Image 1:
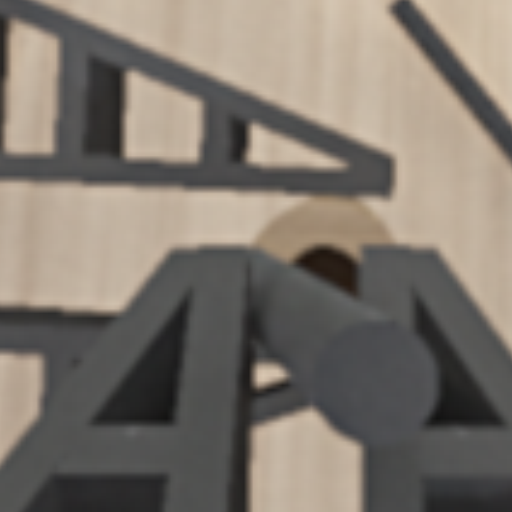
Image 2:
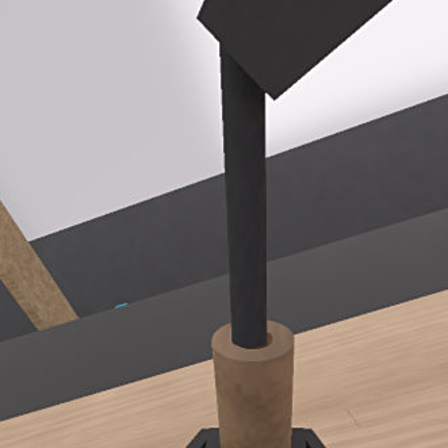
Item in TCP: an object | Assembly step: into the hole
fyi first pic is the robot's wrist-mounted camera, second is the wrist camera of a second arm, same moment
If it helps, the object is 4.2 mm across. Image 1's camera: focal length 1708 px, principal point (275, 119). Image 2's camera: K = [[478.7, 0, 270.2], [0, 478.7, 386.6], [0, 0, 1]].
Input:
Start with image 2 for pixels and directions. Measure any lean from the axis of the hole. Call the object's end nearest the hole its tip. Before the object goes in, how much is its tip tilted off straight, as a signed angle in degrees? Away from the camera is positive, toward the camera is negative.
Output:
-8°

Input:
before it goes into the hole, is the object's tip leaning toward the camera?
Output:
yes

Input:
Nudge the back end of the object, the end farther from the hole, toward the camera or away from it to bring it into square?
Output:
Toward the camera

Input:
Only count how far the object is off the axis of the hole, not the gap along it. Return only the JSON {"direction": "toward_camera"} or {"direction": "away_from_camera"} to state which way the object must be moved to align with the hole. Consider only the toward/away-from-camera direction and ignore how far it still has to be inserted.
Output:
{"direction": "away_from_camera"}
